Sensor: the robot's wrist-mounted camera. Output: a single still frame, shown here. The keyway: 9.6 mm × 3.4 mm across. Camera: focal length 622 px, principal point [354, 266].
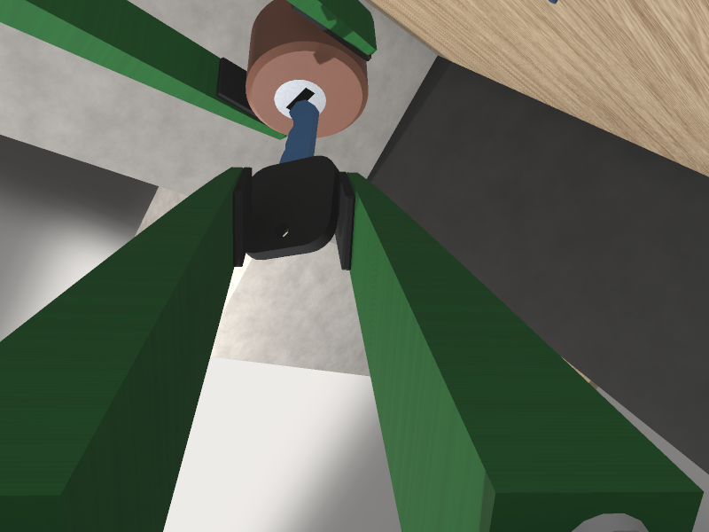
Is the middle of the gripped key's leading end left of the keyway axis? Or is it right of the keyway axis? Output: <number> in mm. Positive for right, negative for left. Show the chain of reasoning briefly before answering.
Tip at [303, 104], keyway at [300, 100]
Gap along the axis ≈ 9.8 mm
Pushed straight in, it lands at [304, 80]
Its miss has a component of 3.2 px right
Scale that way ≈ 3.51 px/mm
Offset = 3.2 / 3.51 = 0.9 mm
Answer: 0.9
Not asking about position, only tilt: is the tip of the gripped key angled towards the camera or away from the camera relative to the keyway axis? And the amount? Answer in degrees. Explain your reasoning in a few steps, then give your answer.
If it were straight, the gripped key would be seen about 41° from end-on
It's seen about 49° from end-on
Its tail end leans 49 - 41 = 8° away from the camera, so its tip points towards the camera
Answer: towards, 8 degrees
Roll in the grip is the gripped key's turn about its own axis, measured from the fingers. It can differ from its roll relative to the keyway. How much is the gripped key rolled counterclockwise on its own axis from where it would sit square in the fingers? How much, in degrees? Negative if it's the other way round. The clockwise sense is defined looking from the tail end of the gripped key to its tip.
29
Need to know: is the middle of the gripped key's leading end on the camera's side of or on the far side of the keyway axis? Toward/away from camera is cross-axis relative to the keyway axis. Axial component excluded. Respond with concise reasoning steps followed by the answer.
Tip at [303, 104], keyway at [300, 100]
Gap along the axis ≈ 9.8 mm
Pushed straight in, it lands at [304, 80]
Its miss has a component of 20.2 px towards the camera
Scale that way ≈ 2.78 px/mm
Offset = 20.2 / 2.78 = 7.3 mm
Answer: camera's side
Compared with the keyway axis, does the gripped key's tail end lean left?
yes
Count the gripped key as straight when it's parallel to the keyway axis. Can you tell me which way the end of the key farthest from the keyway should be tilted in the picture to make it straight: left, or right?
Right
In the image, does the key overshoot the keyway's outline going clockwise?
Yes.
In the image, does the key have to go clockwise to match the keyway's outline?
No.
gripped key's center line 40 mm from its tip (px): [285, 230]
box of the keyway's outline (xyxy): [285, 87, 315, 113]
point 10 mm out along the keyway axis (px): [299, 124]
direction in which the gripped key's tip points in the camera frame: [0.07, -0.89, 0.46]
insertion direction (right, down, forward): [-0.03, -0.83, 0.56]
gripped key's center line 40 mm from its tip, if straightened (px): [300, 219]
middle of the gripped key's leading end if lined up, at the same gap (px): [299, 123]
